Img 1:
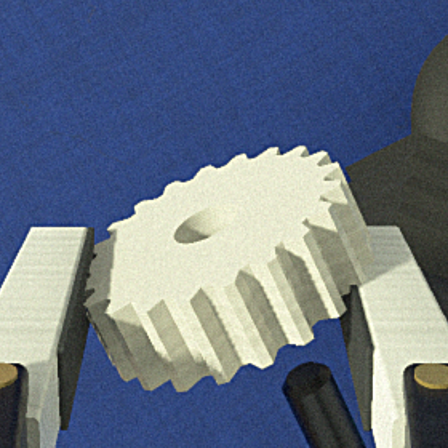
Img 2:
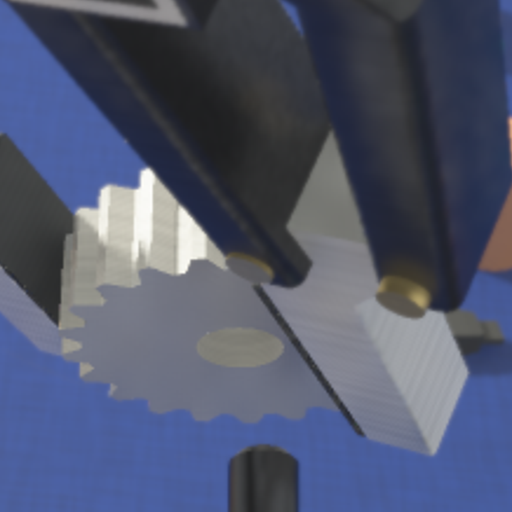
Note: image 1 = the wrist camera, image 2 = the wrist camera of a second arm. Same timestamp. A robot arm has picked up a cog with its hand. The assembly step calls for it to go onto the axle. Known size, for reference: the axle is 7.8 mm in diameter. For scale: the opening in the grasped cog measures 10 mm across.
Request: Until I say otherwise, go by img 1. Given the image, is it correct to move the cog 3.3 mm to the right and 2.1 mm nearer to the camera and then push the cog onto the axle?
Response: Yes. It's already straight, so go ahead.
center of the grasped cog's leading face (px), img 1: (240, 295)
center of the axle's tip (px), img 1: (303, 373)
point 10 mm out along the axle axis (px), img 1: (276, 317)
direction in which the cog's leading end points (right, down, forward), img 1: [0.41, 0.88, 0.23]
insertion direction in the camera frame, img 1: [0.41, 0.88, 0.22]
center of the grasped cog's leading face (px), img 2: (240, 348)
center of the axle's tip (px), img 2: (263, 454)
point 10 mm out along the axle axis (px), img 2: (264, 373)
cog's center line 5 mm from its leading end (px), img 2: (240, 310)
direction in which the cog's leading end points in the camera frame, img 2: [-0.01, 0.90, -0.44]
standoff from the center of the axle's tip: 14.6 mm
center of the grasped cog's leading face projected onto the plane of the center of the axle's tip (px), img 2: (237, 464)
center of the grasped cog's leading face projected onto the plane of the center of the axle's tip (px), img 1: (279, 376)
